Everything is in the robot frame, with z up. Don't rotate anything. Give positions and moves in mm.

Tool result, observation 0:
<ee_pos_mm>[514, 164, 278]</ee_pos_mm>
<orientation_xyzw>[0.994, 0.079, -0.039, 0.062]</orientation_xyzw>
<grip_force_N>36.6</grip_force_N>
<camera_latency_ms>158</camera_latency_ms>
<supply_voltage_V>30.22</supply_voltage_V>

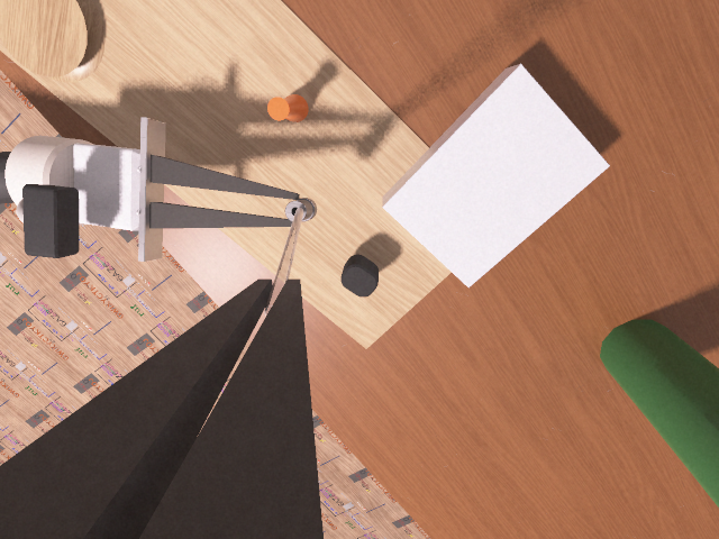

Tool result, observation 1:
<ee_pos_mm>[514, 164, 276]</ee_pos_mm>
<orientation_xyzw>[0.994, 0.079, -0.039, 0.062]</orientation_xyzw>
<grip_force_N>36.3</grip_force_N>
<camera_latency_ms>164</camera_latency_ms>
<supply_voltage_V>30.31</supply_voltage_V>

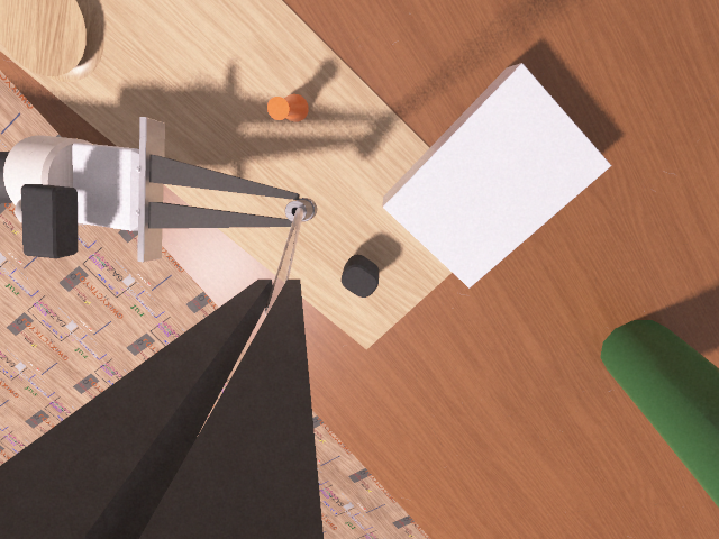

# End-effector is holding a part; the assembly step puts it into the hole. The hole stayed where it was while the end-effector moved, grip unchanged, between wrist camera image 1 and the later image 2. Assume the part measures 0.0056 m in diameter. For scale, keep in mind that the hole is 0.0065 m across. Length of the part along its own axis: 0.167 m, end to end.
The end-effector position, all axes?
[514, 164, 276]
